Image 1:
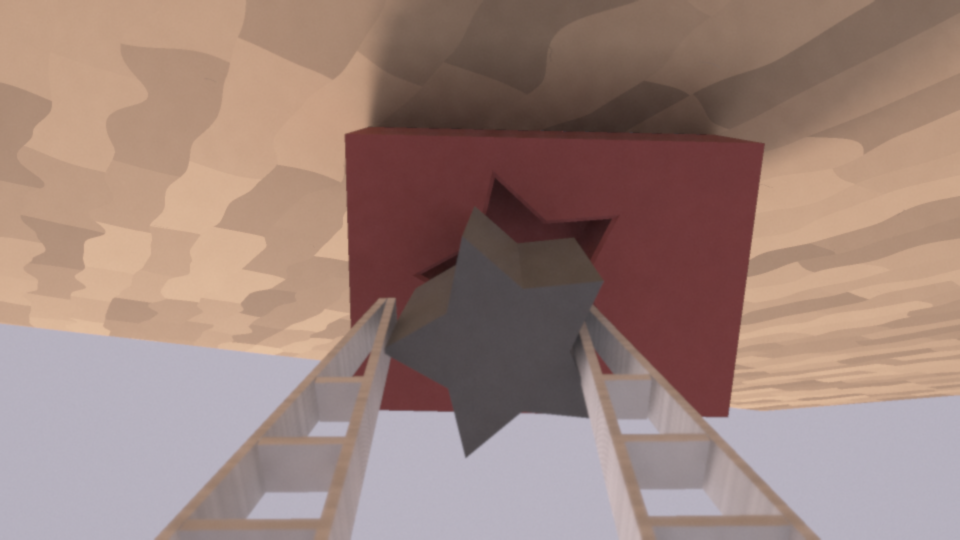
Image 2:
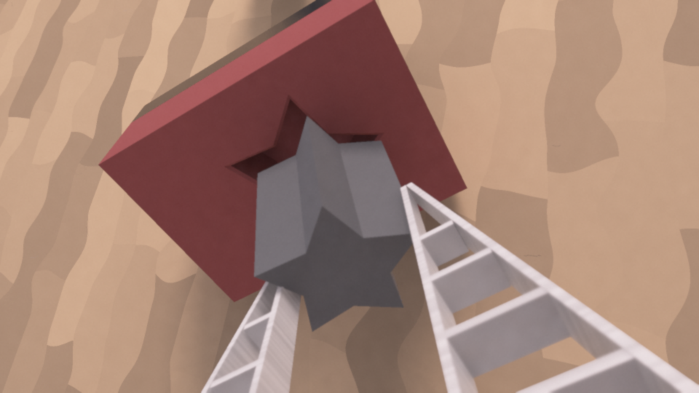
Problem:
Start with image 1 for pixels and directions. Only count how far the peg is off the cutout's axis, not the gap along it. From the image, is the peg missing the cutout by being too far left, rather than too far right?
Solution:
Yes

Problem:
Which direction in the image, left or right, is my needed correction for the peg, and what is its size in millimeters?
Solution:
Right, 5.9 mm

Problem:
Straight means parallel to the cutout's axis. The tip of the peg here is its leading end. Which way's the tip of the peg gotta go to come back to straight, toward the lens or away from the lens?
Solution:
Toward

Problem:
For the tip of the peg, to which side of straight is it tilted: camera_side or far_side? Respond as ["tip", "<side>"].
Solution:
["tip", "far_side"]

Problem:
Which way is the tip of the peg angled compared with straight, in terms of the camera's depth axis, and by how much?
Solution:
Away from the camera, 3.8°

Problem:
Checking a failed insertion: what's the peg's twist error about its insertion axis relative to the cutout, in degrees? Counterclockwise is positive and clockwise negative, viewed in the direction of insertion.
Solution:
1.8°
